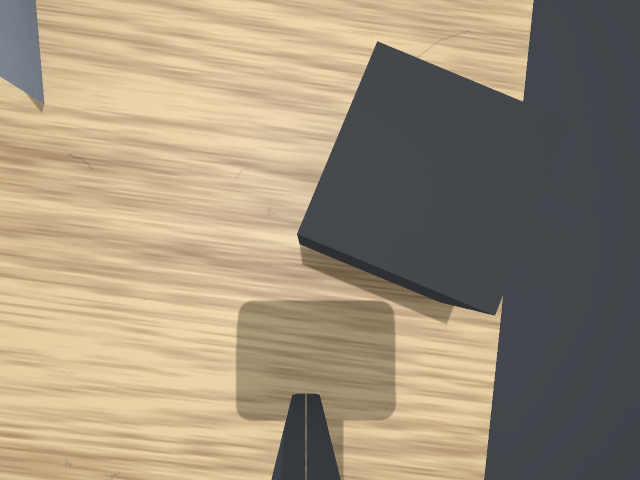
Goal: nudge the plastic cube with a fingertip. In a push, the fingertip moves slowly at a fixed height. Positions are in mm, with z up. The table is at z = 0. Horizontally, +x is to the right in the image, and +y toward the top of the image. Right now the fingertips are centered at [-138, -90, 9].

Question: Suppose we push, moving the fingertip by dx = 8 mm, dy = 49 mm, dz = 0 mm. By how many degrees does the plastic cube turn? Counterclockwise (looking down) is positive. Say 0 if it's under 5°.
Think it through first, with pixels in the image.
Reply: The push goes from [305, 401] to [335, 217].
In the image, it goes mostly up.
The center of mass is at [413, 192]. Projected to the push's height, it's at [403, 199].
The push's line passes left of the center of mass.
Pushing up, left of the center of mass, turns it clockwise.
Answer: -18
